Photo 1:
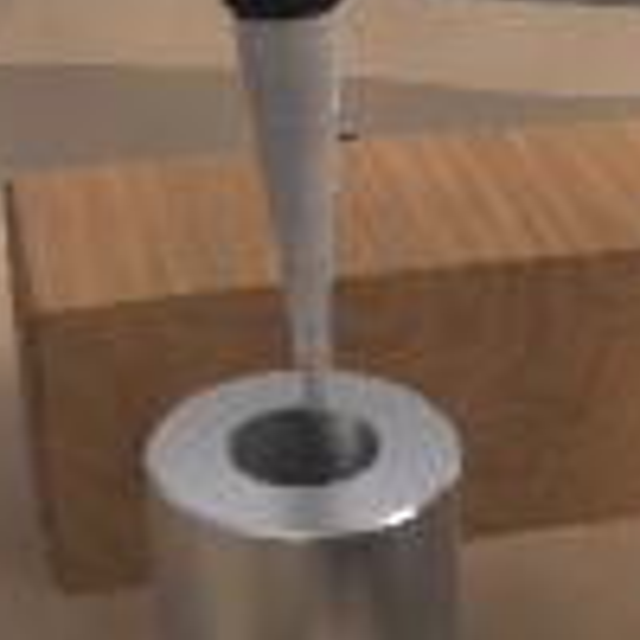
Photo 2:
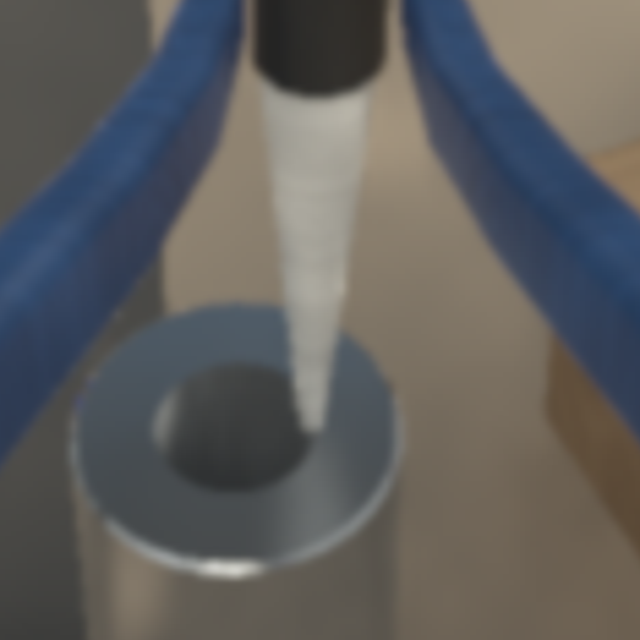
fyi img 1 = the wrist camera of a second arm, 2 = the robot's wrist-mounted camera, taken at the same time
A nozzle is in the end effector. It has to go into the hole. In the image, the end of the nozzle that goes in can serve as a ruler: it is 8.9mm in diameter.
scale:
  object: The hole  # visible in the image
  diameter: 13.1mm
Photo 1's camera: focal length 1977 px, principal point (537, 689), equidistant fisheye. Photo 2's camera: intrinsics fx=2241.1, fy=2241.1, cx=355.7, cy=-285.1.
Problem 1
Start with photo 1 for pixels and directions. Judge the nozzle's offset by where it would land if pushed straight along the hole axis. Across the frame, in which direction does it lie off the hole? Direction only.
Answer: right
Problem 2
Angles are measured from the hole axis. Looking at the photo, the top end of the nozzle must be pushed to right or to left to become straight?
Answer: right
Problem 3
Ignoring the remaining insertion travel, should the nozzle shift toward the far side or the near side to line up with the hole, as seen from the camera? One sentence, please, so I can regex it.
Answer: It should shift toward the near side.
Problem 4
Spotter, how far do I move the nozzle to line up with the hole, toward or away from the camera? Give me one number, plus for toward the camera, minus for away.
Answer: +6.0 mm
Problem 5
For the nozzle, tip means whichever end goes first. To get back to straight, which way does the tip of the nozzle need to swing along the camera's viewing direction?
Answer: Away from the camera
